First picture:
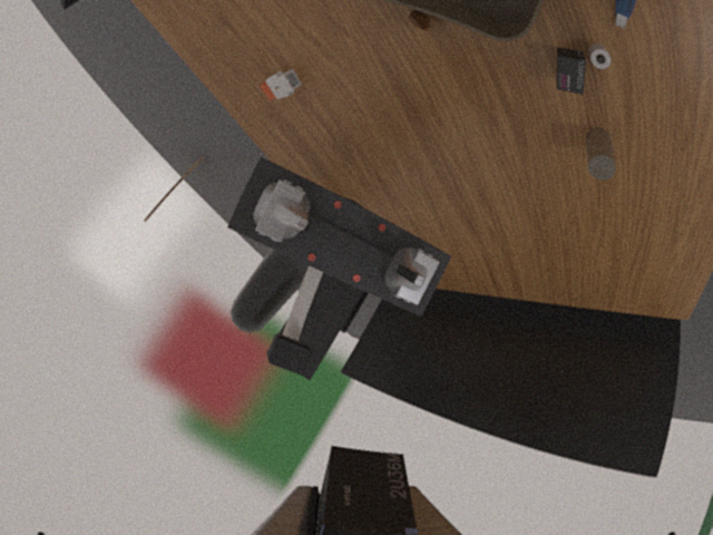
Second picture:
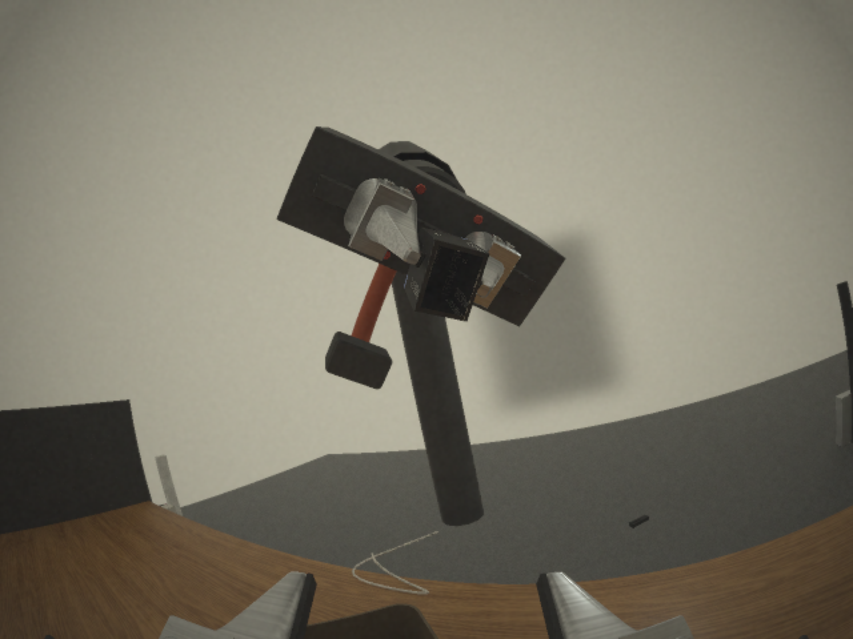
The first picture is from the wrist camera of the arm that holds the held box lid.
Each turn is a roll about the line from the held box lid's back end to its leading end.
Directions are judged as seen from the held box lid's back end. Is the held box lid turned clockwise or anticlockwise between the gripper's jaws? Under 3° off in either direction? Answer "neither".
Clockwise

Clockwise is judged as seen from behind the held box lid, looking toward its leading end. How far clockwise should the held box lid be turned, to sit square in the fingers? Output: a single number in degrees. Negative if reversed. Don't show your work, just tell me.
-11.3

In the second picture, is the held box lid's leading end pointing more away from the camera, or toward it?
Toward
